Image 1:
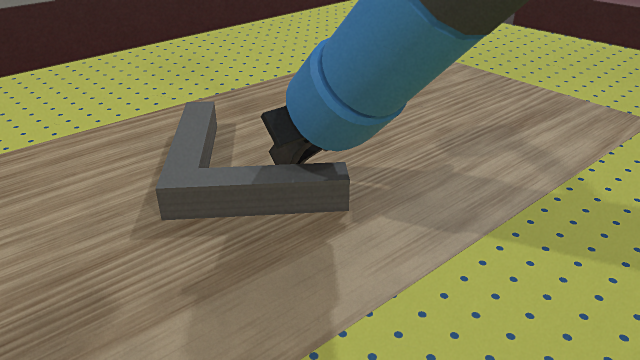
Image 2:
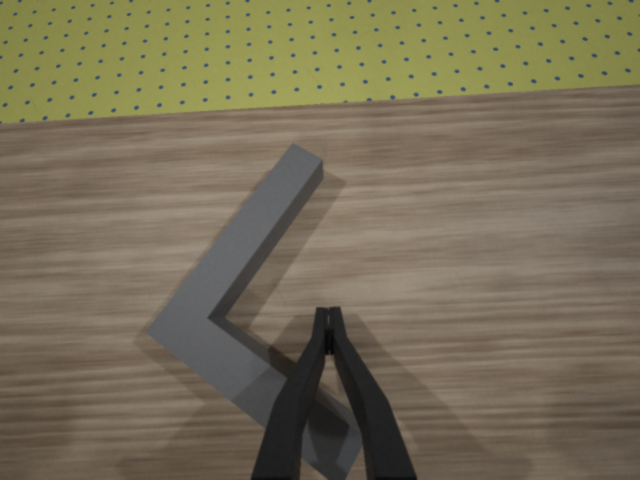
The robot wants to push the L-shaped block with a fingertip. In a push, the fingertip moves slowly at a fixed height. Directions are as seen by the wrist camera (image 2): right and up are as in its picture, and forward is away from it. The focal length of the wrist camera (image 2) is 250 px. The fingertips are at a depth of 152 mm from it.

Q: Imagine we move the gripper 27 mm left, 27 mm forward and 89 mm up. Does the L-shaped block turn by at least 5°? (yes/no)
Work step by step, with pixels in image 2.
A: The push goes from [328, 320] to [290, 183].
In image 2, it goes mostly up.
The center of mass is at [257, 297].
The push's line passes right of the center of mass.
Pushing up, right of the center of mass, turns it counterclockwise.
Answer: yes
